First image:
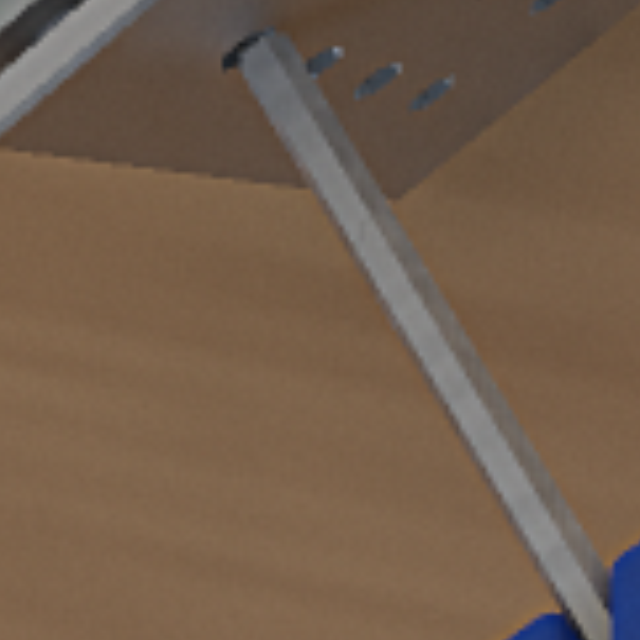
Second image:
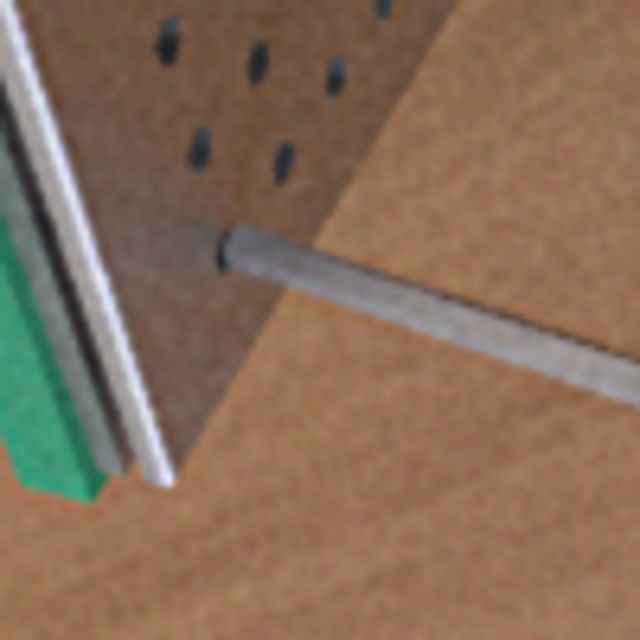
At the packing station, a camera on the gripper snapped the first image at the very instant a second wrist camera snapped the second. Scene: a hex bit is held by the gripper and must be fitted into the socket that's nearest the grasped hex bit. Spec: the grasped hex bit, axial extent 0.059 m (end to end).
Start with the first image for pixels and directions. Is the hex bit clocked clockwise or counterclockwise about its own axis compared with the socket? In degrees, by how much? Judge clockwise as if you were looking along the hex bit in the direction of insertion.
Unclear from this view: somewhere between 20° clockwise and 21° counterclockwise. I'd look again from closer, or from another side.

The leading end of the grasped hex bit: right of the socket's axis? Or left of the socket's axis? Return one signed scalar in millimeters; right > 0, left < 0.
0.6

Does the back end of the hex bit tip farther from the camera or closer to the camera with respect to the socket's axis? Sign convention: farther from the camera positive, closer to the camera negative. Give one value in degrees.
-4

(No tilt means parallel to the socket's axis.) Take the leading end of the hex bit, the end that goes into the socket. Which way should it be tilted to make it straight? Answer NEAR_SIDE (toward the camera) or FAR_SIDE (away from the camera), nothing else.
NEAR_SIDE

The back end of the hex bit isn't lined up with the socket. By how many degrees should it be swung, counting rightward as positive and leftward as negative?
+5°

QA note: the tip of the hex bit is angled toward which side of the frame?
Right
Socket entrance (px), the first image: [248, 49]
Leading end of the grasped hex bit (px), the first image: [261, 48]
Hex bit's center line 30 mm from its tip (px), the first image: [557, 546]
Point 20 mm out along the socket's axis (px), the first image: [475, 365]
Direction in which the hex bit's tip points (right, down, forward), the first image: [-0.51, -0.85, 0.15]
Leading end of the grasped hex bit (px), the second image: [232, 244]
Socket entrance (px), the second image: [228, 251]
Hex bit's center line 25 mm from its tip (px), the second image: [561, 355]
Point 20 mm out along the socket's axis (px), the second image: [497, 307]
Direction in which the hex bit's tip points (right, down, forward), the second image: [-0.88, -0.28, 0.37]
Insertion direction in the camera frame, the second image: [-0.92, -0.18, 0.36]
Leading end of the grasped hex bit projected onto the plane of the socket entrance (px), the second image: [228, 243]
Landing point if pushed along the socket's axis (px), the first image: [257, 43]

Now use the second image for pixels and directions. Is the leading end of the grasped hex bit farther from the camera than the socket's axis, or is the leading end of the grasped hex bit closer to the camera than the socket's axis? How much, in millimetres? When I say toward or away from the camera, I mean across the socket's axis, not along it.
Closer, 0.2 mm
